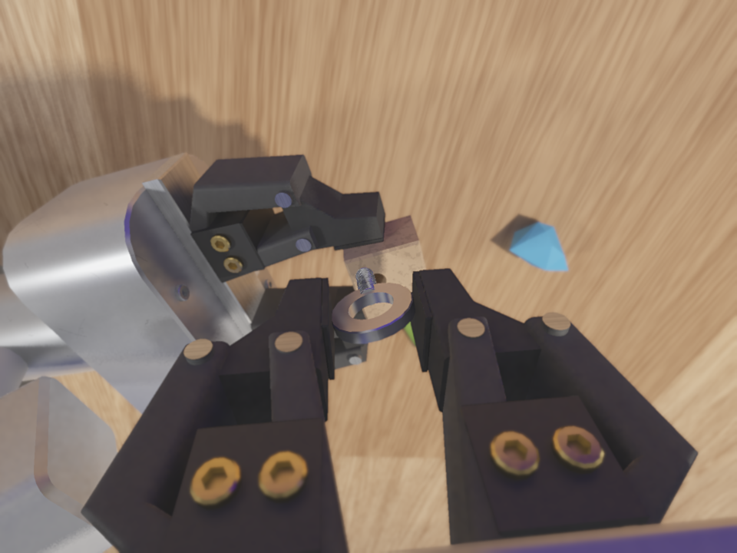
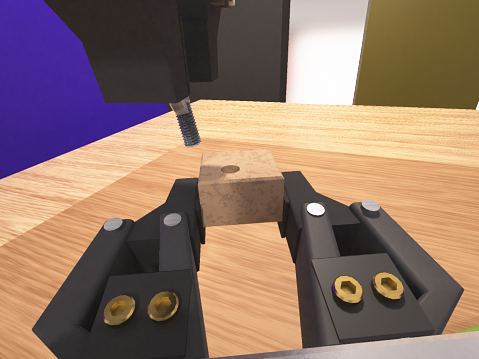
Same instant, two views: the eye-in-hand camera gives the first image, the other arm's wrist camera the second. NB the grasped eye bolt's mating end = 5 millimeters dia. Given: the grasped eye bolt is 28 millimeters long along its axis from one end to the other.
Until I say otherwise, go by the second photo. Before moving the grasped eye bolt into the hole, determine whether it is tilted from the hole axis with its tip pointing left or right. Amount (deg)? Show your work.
Tip at (193, 144)
10 mm back along its center line: (183, 109)
If it were straight, that would be at (189, 109)
The difference has a component of 6.2 px left
At about 3.76 px/mm, that's 6.2 / 3.76 = 1.6 mm
Its back end leans asin(1.6 / 10) = 9° that way, so its tip points right
So: right, 9°

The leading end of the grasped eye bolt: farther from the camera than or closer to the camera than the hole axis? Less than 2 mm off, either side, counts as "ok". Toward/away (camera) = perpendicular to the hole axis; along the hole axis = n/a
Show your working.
The second photo: tip at (193, 144), hole at (230, 169)
The first photo: tip at (364, 275), hole at (376, 281)
Let g be the gap along the axis, d the offset away from the second photo's camera, and s the offset to the right in the second photo
s ≈ -10.2 mm
In the second photo it looks 7.7 mm out along the axis: 0.9 g + 0.44 d + 0.03 s = 7.7
In the first photo it looks -3.0 mm across the axis (right is positive): 0.98 d + 0.18 s = -3.0
Solving: g = 9.5 mm, d = -1.2 mm
So: ok

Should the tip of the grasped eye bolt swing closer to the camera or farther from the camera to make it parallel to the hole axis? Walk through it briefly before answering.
Tip at (193, 144)
10 mm back along its center line: (183, 109)
If it were straight, that would be at (189, 109)
The difference has a component of 0.8 px farther from the camera
At about 0.9 px/mm, that's 0.8 / 0.9 = 0.9 mm
Its back end leans asin(0.9 / 10) = 5° that way, so its tip points closer to the camera
So: farther

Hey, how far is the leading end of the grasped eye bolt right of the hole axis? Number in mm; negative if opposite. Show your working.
Tip at (193, 144), hole at (230, 169)
Gap along the axis ≈ 9.4 mm
Pushed straight in, it lands at (197, 173)
Its miss has a component of 33.5 px left
Scale that way ≈ 3.27 px/mm
Offset = 33.5 / 3.27 = 10.2 mm
So: -10.2
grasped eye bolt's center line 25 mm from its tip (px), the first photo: (376, 326)
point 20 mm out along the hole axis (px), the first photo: (384, 327)
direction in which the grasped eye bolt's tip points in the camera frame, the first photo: [-0.11, -0.44, 0.89]
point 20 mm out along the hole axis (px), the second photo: (226, 103)
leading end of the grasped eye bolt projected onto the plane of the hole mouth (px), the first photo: (362, 255)

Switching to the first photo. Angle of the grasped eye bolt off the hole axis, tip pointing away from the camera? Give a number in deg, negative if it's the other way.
10

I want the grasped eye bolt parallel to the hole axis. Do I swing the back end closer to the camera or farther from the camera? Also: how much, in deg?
farther, 10°

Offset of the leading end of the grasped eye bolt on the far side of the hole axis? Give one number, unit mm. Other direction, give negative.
-9.8

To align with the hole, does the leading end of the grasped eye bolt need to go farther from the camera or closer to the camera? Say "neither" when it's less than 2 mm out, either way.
farther

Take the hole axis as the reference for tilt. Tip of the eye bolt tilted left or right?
Left

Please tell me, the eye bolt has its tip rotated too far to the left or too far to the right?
Too far to the left.
